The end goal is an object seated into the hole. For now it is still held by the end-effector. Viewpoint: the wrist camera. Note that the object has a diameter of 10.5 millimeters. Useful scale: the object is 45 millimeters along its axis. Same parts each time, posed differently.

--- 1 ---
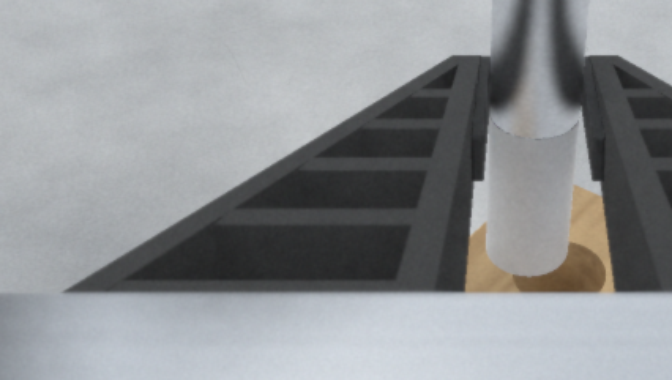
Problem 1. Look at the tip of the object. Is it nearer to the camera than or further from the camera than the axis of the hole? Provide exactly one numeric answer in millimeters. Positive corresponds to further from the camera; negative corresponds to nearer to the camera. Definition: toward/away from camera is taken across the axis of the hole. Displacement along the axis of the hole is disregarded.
-4
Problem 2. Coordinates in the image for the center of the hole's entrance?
(559, 272)
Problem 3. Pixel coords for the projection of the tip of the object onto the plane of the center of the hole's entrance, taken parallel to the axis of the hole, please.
(526, 291)
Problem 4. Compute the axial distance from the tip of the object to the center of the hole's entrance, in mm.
8 mm

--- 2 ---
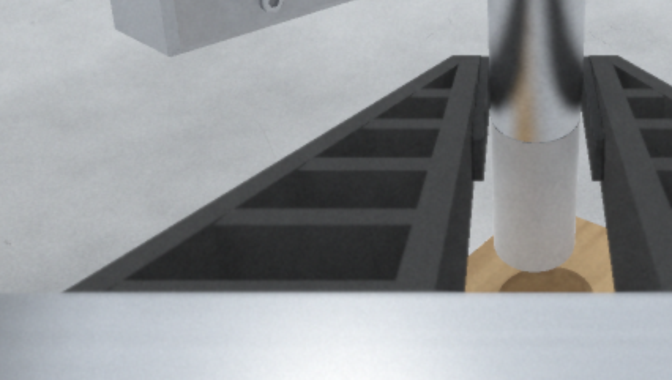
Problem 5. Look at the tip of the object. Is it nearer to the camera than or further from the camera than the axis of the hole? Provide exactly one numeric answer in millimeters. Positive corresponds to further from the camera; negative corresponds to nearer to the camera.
+2
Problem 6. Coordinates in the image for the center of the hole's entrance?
(545, 297)
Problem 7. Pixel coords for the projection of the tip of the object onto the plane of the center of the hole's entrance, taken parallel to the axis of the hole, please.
(537, 286)
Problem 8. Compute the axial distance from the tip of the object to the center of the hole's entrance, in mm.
7 mm

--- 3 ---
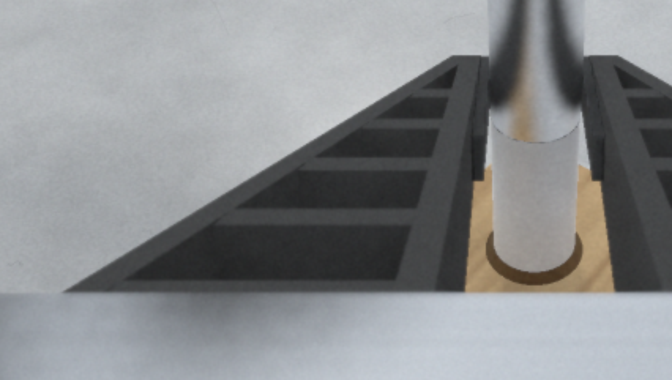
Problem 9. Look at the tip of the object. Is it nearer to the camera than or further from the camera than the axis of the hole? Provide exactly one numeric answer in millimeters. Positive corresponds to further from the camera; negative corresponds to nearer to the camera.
0
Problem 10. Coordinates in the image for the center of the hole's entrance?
(534, 248)
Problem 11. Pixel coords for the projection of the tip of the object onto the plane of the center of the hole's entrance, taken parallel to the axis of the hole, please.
(534, 248)
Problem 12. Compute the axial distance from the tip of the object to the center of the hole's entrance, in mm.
1 mm

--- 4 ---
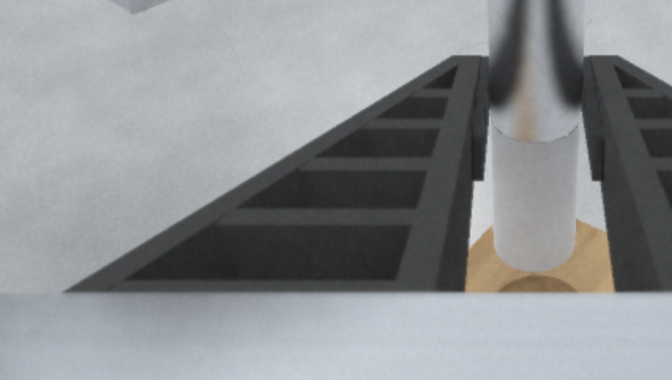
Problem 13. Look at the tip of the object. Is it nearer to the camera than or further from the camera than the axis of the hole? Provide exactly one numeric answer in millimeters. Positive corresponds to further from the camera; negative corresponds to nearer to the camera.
+5
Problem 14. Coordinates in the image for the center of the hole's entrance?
(536, 312)
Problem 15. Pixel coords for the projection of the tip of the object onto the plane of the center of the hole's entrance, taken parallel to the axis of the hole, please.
(536, 282)
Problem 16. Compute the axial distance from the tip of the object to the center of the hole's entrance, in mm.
8 mm

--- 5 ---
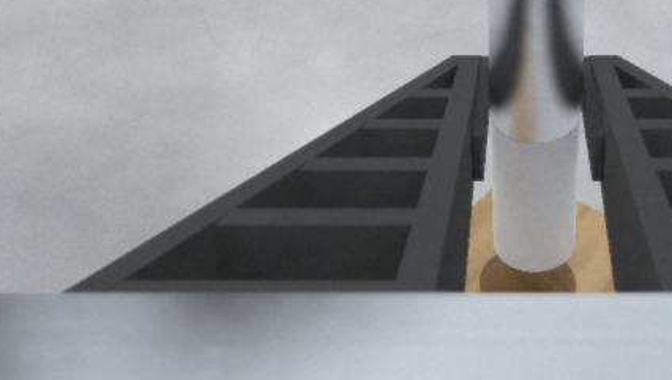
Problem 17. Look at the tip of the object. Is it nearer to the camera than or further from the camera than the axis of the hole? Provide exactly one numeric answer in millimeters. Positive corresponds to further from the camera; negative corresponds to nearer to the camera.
+2
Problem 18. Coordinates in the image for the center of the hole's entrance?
(527, 282)
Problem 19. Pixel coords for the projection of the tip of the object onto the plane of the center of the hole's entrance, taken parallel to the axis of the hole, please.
(532, 268)
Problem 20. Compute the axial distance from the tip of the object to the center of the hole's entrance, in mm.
5 mm

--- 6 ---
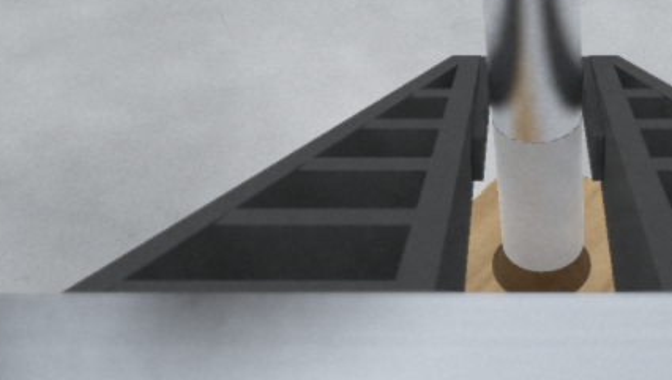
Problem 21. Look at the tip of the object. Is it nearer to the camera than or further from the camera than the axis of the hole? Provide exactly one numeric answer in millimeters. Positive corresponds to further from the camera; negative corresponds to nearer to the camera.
+3
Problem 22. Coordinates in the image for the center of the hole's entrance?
(541, 263)
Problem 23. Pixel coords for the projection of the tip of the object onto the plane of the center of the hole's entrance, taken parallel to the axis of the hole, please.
(543, 246)
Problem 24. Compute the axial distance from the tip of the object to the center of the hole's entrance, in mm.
1 mm

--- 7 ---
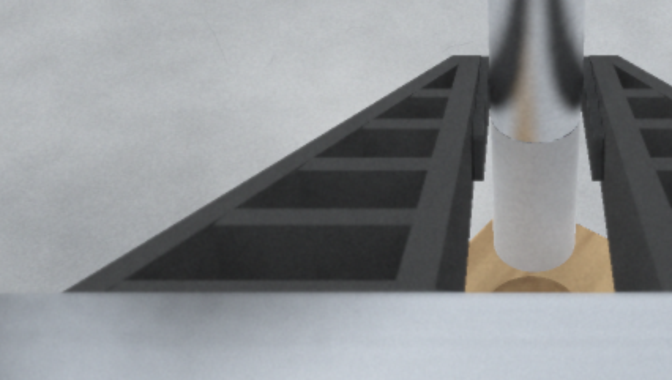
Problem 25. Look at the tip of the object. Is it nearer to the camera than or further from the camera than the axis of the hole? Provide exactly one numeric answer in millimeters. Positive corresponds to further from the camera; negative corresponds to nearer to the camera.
+5
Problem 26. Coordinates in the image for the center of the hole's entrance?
(531, 313)
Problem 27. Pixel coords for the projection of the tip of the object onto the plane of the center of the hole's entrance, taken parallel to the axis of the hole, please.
(533, 281)
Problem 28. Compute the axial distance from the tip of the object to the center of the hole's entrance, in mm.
7 mm
